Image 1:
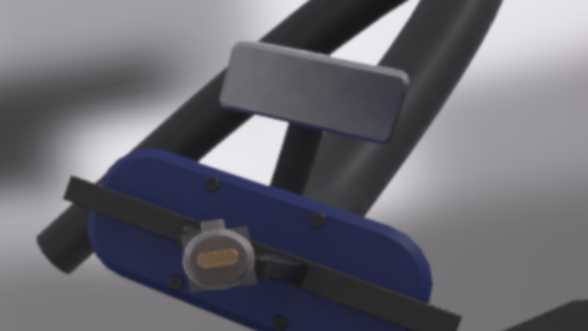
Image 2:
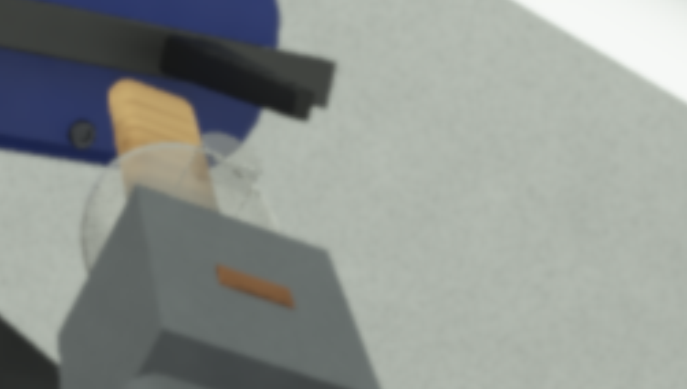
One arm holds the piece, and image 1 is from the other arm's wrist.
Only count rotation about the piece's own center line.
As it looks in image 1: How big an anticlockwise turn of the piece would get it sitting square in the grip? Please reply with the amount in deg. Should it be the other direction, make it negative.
-29
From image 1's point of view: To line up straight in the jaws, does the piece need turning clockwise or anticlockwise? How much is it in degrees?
Clockwise, 29 deg
